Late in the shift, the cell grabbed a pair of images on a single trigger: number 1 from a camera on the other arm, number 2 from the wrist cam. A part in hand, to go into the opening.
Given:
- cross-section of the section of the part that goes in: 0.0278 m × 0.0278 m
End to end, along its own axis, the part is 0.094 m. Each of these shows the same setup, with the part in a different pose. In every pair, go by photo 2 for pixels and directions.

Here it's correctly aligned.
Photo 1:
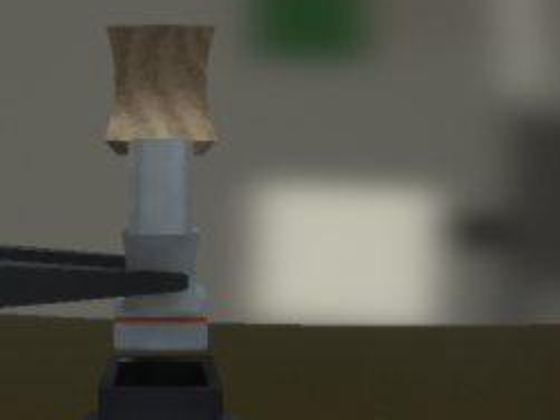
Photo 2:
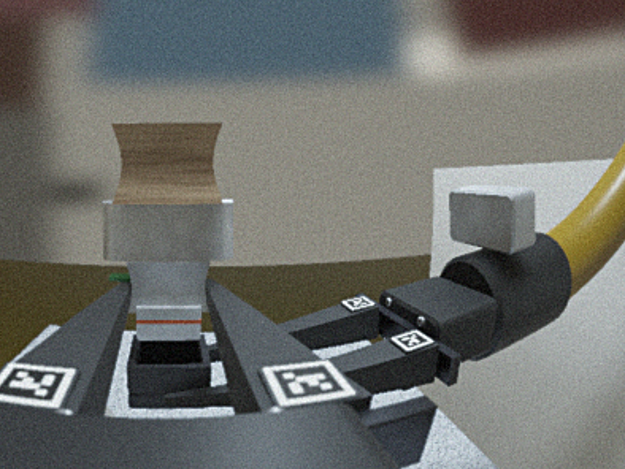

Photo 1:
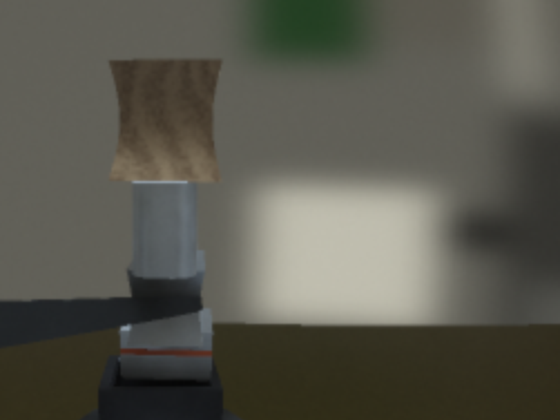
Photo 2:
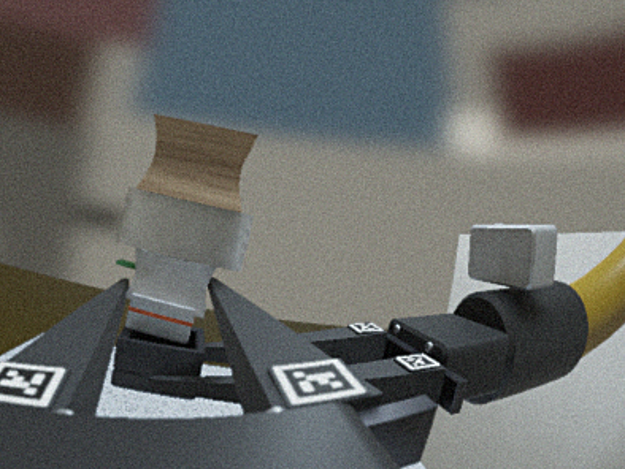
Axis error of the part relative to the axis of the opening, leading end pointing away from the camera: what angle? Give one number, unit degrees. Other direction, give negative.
0

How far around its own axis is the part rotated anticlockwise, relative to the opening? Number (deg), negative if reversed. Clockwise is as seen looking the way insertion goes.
-4

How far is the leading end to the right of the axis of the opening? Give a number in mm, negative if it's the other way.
-2

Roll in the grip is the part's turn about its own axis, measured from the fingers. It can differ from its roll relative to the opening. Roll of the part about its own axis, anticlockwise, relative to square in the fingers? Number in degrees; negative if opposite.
-8

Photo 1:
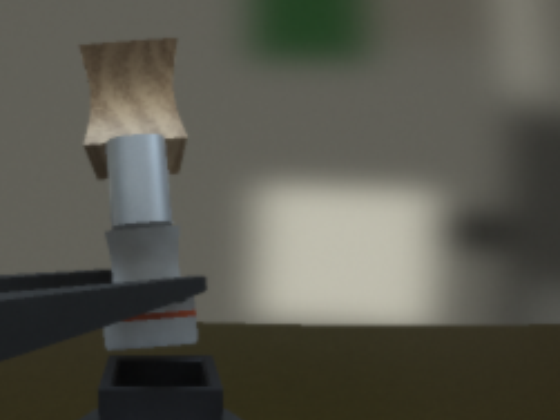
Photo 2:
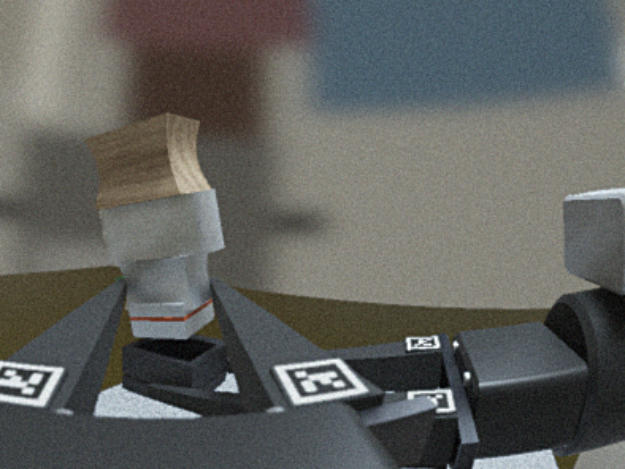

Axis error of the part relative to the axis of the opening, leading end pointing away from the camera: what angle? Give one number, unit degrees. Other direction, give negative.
-1

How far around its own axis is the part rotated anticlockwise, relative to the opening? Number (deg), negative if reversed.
2

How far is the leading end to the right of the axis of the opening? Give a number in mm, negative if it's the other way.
-1

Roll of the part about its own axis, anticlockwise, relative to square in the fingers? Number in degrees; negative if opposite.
-31

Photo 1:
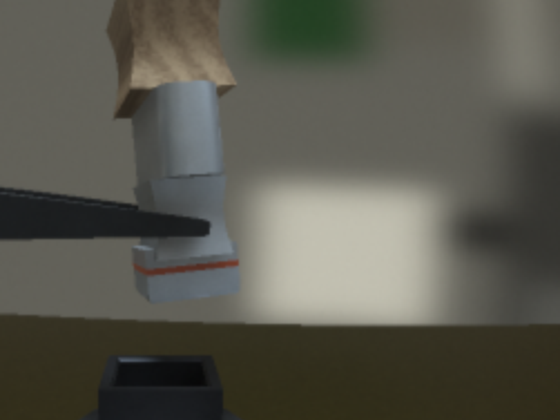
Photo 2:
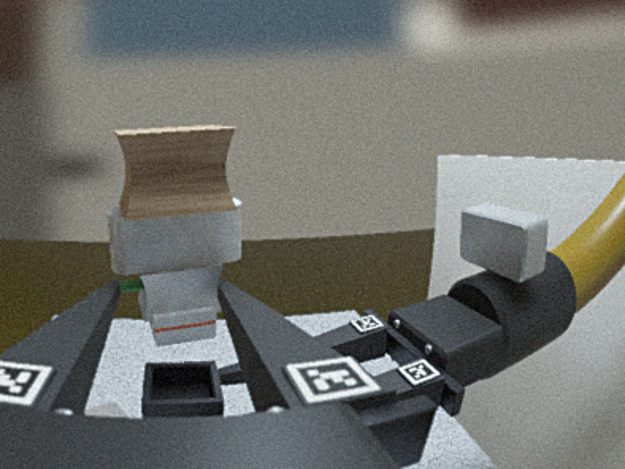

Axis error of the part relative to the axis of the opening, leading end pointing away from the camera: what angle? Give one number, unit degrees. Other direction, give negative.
5

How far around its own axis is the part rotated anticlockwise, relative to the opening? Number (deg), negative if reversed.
11

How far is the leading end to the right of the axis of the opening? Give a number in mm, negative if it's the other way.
0

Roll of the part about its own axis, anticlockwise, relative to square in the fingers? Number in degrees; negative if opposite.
11

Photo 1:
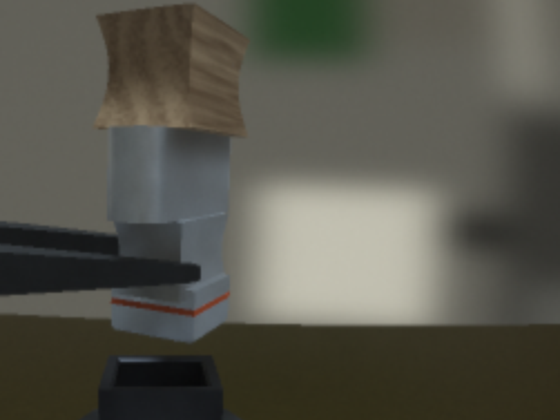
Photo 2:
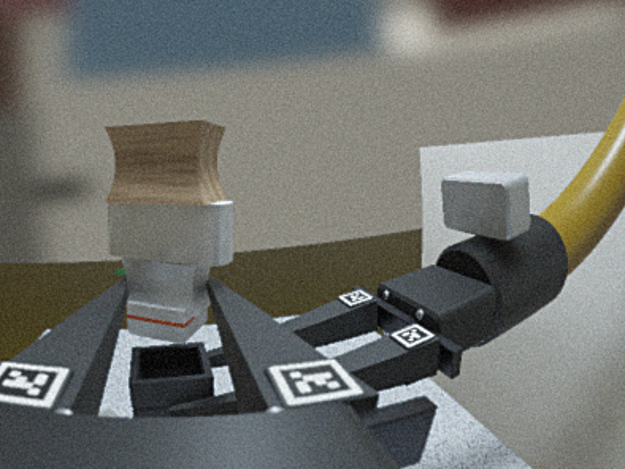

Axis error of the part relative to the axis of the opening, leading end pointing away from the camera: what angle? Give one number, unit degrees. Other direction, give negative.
-1

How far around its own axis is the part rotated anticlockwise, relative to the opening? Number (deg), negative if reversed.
-28

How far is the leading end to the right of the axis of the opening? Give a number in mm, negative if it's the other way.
1

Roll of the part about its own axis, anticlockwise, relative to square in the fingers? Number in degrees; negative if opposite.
-25

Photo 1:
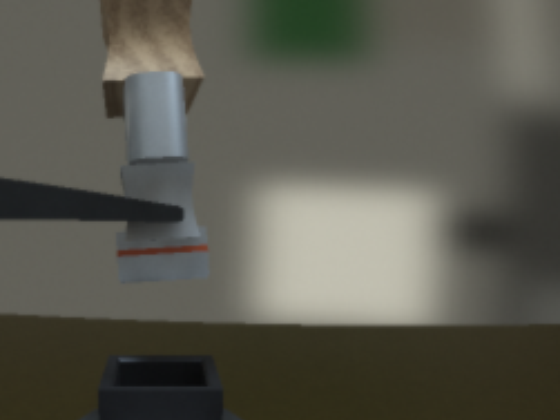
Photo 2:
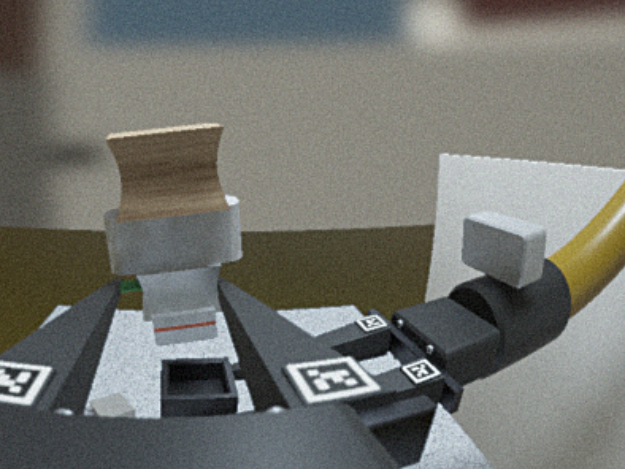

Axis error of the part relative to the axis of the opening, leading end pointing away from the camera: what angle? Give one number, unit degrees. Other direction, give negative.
4

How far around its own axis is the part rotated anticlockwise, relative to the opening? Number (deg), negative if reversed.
4

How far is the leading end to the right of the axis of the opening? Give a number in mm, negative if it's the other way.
-7

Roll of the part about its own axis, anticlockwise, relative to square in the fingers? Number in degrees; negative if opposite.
4
